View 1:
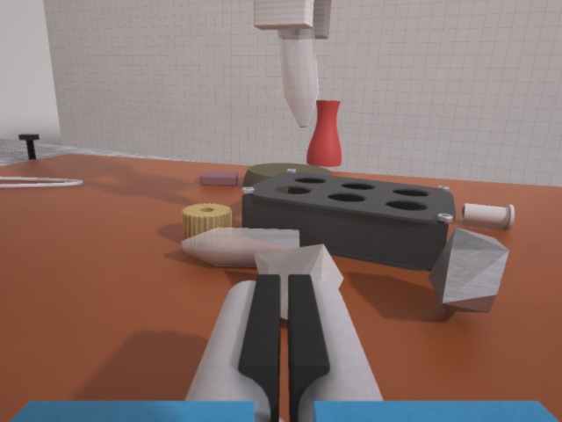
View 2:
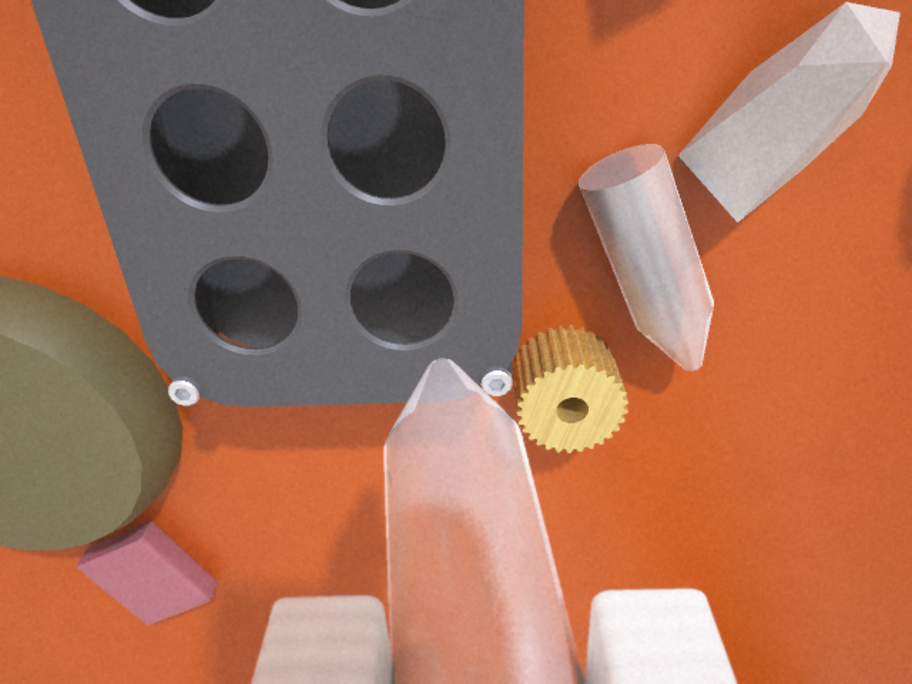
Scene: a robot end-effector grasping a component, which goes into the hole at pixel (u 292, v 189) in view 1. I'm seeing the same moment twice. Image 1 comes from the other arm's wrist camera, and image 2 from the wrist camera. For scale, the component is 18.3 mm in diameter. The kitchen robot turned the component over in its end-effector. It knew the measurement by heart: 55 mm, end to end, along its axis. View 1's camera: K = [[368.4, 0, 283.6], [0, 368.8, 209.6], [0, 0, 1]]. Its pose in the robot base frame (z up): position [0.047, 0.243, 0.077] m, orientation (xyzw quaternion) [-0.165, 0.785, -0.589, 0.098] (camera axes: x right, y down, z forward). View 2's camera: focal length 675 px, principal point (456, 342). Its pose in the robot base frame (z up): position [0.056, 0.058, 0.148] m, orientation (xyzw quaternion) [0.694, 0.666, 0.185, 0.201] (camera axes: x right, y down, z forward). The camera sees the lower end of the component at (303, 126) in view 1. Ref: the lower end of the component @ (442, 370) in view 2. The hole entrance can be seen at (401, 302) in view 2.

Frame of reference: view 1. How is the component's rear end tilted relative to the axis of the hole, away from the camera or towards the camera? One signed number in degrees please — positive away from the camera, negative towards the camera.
-4
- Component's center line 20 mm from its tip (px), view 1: (300, 87)
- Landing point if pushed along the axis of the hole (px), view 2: (447, 264)
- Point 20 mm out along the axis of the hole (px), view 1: (294, 155)
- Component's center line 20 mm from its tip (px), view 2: (456, 471)

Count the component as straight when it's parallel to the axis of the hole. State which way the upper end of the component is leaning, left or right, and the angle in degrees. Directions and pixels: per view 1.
Left, 8 degrees

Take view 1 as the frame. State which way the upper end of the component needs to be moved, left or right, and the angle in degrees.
Right, 8 degrees

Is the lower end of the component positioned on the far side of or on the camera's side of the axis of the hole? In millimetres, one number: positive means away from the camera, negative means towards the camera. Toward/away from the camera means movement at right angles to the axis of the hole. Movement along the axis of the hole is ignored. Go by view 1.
-12

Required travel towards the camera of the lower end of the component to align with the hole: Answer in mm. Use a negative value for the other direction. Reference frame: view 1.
-12
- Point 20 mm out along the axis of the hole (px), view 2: (392, 355)

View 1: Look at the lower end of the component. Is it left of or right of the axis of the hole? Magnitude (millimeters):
4 mm right
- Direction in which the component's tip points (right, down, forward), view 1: [0.11, 0.93, 0.35]
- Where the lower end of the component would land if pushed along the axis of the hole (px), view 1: (300, 194)
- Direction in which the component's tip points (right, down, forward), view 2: [-0.11, -0.61, 0.78]
